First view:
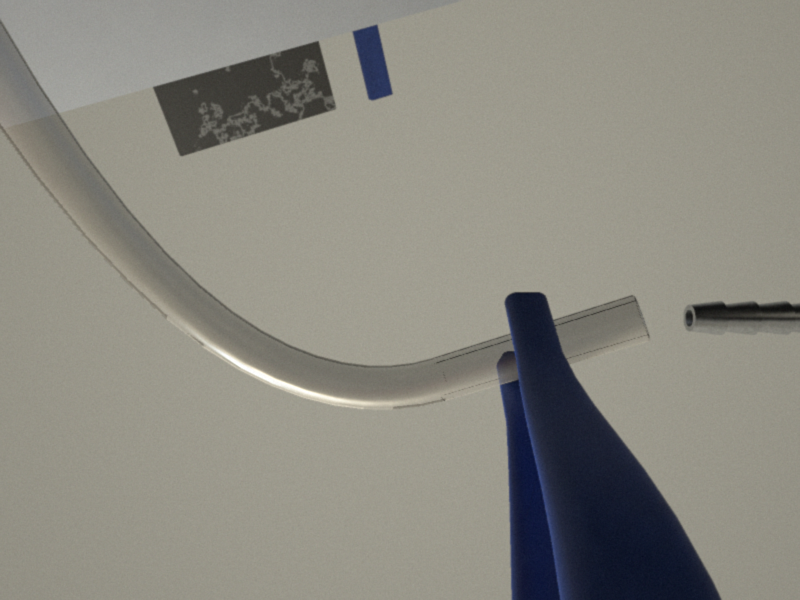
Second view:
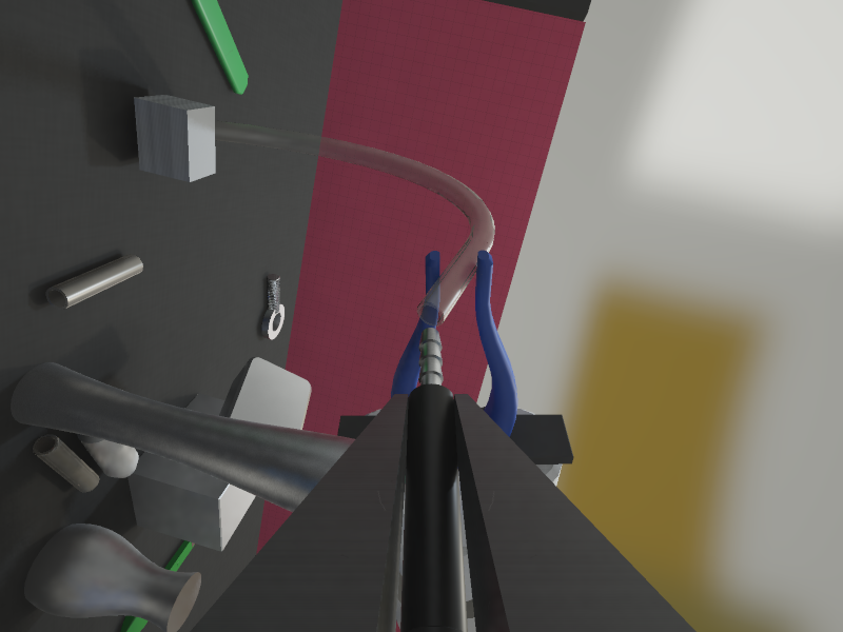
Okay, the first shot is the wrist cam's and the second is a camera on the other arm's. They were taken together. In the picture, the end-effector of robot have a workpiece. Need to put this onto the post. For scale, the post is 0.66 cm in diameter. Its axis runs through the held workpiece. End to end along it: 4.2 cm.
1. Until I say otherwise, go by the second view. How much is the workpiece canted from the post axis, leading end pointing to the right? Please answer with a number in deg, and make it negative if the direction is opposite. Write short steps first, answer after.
Leading end at (430, 314)
30 mm back along its center line: (465, 264)
If it were straight, that would be at (429, 262)
The difference has a component of 35.5 px to the right
At about 2.82 px/mm, that's 35.5 / 2.82 = 12.6 mm
Its back end leans asin(12.6 / 30) = 25° that way, so its leading end points to the left
Answer: -25

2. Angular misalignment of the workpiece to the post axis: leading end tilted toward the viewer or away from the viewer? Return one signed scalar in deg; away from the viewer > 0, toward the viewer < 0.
1

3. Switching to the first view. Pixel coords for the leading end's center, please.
(642, 317)

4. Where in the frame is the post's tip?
(689, 318)

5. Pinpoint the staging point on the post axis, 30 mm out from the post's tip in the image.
(533, 318)

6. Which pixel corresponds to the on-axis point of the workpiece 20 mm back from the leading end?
(541, 347)

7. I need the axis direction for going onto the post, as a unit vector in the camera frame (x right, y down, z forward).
[1.00, 0.00, 0.00]

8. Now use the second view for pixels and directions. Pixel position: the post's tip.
(430, 334)

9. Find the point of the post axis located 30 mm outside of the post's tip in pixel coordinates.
(429, 277)

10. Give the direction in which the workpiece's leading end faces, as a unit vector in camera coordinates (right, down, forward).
[-0.42, 0.59, -0.69]

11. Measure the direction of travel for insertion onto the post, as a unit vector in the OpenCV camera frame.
[0.00, 0.62, -0.78]

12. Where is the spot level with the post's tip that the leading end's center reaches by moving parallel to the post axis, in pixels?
(430, 333)

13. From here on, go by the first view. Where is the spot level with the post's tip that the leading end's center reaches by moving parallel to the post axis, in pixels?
(688, 317)

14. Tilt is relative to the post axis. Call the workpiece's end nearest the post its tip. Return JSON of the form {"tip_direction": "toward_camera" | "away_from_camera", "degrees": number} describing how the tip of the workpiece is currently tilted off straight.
{"tip_direction": "toward_camera", "degrees": 18}

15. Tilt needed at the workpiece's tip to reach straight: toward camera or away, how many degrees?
Away, 18°

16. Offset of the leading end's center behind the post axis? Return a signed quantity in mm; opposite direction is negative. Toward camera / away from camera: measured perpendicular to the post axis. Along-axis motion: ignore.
0.2
